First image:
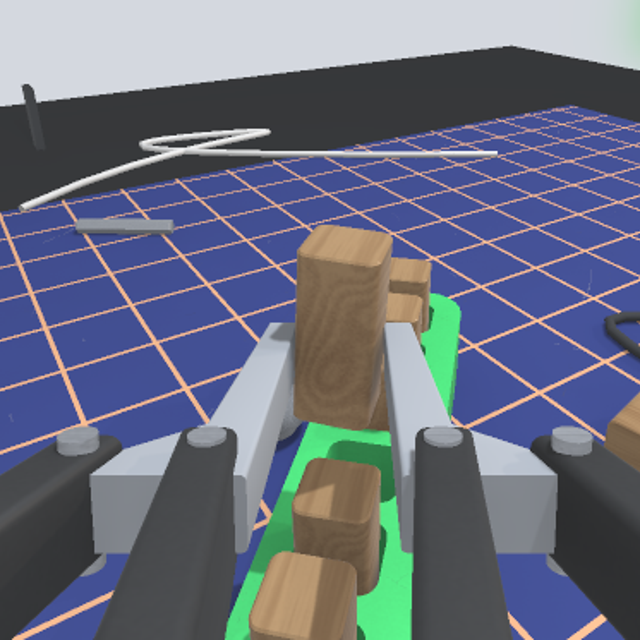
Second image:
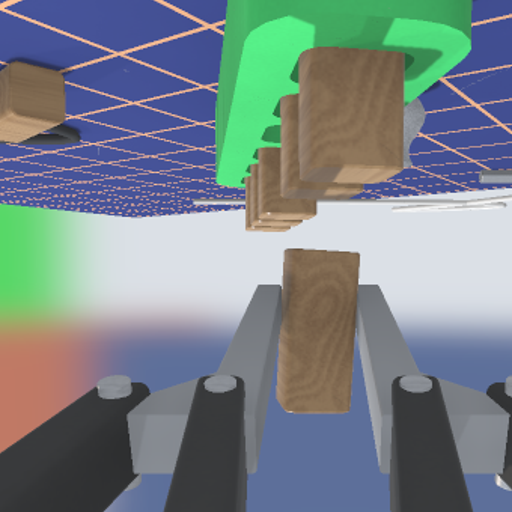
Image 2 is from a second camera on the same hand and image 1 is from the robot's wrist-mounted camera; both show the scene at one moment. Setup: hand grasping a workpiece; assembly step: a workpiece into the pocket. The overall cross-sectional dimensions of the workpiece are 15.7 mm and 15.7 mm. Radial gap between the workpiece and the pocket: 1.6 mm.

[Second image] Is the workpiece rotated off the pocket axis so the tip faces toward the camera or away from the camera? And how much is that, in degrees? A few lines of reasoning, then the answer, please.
Tip at [321, 250]
30 mm back along its center line: [313, 377]
If it were straight, that would be at [321, 378]
The difference has a component of 0.5 px away from the camera
At about 0.71 px/mm, that's 0.5 / 0.71 = 0.7 mm
Its rear end leans asin(0.7 / 30) = 1° that way, so its tip points toward the camera
=> toward, 1°

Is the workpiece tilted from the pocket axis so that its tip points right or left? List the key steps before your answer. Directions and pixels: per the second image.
Tip at [321, 250]
30 mm back along its center line: [313, 377]
If it were straight, that would be at [321, 378]
The difference has a component of 7.5 px left
At about 4.22 px/mm, that's 7.5 / 4.22 = 1.8 mm
Its rear end leans asin(1.8 / 30) = 3° that way, so its tip points right
=> right

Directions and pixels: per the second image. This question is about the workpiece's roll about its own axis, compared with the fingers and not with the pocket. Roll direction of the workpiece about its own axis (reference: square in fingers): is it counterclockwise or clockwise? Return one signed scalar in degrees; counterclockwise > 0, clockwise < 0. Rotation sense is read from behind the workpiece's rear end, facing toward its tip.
-13

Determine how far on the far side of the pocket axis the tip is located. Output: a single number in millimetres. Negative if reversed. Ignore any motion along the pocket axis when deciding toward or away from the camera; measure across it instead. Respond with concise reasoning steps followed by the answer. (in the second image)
The second image: tip at [321, 250], pocket at [301, 135]
The first image: tip at [337, 403], pocket at [361, 469]
Let g be the gap along the axis, d the offset away from the second image's camera, and s the offset to the right in the second image
s ≈ 4.8 mm
In the second image it looks 25.8 mm out along the axis: 0.97 g + 0.23 d = 25.8
In the first image it looks 13.1 mm out along the axis: 0.72 g + 0.69 d + 0.01 s = 13.1
Solving: g = 29.4 mm, d = -11.7 mm
=> -11.7

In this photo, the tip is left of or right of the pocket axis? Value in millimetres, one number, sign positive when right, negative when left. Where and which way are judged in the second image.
+4.8
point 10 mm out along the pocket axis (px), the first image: [361, 437]
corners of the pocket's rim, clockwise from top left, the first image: [332, 438], [405, 448], [394, 505], [313, 493]
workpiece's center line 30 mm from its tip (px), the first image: [344, 274]
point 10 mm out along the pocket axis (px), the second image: [301, 175]
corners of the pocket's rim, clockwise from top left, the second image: [267, 123], [347, 128], [329, 145], [259, 142]
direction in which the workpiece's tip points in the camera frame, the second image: [0.06, -1.00, -0.08]
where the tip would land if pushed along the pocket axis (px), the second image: [321, 123]
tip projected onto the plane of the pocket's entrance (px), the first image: [339, 507]
